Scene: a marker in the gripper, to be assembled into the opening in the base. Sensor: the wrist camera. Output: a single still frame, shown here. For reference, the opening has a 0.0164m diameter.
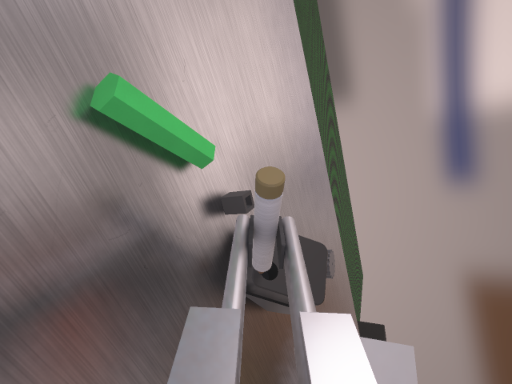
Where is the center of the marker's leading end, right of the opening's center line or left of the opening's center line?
left
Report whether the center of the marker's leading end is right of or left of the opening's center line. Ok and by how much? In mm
left, 7.8 mm
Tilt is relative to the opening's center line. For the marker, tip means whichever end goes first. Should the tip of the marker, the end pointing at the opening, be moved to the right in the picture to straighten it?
No
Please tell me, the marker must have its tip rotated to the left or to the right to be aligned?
To the left.
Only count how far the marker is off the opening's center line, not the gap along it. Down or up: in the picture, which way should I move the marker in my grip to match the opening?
up
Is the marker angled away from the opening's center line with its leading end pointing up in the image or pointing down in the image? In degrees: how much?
down, 13 degrees
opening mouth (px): (269, 270)
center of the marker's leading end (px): (260, 273)
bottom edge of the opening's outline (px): (269, 280)
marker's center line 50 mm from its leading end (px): (263, 241)
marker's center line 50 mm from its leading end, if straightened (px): (282, 257)
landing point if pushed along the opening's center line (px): (260, 273)
